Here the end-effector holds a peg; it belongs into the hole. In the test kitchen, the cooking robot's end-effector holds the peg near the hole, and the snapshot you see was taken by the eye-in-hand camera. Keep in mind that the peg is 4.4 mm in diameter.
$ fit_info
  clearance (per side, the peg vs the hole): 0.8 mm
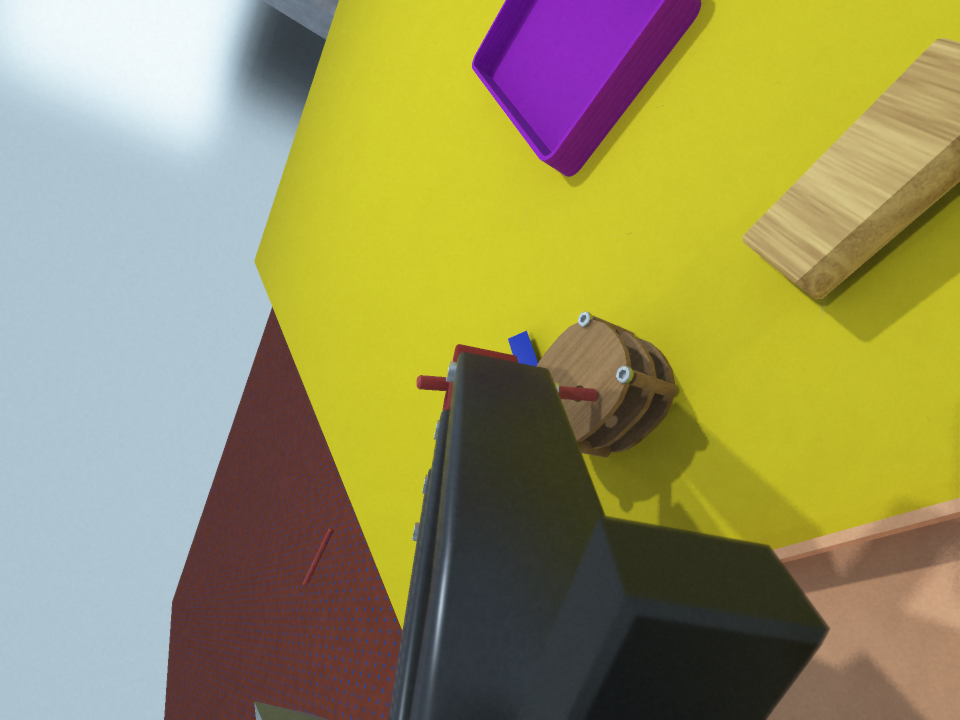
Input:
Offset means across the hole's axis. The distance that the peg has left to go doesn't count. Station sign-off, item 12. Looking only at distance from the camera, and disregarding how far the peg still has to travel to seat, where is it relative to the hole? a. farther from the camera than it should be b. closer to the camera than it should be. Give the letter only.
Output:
b
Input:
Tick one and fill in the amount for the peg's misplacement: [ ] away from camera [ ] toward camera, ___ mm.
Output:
Toward camera, 8 mm
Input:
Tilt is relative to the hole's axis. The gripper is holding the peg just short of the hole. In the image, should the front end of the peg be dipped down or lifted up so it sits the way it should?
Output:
down
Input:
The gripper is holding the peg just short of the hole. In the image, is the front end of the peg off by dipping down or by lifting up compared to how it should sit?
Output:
up
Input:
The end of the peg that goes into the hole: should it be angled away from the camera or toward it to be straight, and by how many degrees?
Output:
Away from the camera, 15°
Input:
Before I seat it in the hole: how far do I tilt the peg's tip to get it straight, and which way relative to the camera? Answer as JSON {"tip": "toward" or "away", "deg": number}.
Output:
{"tip": "away", "deg": 15}
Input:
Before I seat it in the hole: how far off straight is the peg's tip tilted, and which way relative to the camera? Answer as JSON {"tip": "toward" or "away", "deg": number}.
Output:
{"tip": "toward", "deg": 15}
